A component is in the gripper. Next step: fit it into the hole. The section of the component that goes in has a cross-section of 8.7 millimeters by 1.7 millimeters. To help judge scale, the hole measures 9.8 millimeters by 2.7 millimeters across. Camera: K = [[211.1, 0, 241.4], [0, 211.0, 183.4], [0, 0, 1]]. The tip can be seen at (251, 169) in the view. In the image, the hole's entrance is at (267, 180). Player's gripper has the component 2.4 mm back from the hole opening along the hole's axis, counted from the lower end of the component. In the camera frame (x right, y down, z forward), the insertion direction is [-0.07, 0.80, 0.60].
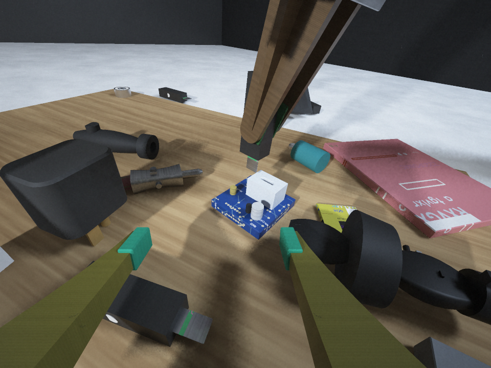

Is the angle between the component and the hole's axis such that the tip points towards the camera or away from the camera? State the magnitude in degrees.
0°

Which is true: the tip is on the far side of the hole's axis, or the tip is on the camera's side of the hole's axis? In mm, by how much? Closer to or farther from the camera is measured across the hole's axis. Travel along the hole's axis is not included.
Far side, 6.6 mm

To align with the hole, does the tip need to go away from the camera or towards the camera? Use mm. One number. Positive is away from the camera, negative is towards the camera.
-6.6

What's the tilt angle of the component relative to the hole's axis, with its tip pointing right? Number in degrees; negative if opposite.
-1
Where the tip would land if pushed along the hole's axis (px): (251, 172)
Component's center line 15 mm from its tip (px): (254, 149)
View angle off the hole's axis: 55°
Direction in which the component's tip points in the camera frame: [-0.10, 0.80, 0.60]

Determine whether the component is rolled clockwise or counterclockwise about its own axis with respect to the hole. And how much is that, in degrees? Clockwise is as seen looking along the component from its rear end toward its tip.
Hard to tell from this view: probably between 16° clockwise and 15° counterclockwise. A closer look or another angle would help.
